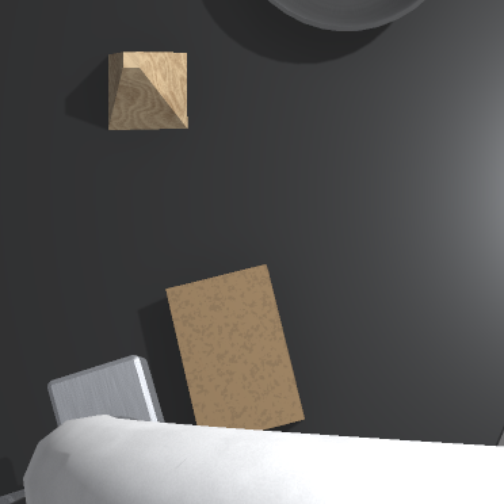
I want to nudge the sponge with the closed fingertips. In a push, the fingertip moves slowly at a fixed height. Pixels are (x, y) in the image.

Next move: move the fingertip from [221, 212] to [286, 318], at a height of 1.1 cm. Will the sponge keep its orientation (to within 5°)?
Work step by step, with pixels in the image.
In the image, it goes mostly down.
The center of mass is at [236, 354].
The push's line passes right of the center of mass.
Pushing down, right of the center of mass, turns it clockwise.
Answer: No
